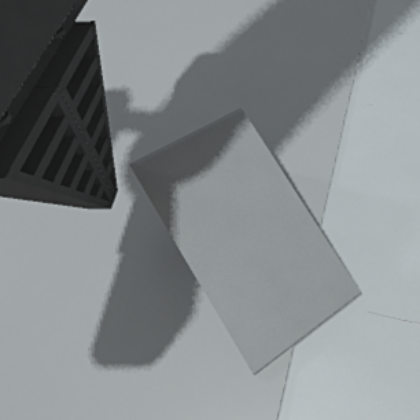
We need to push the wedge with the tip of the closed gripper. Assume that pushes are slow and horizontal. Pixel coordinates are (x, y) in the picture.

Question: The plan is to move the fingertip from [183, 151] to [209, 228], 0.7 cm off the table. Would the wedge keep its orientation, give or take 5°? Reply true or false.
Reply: false
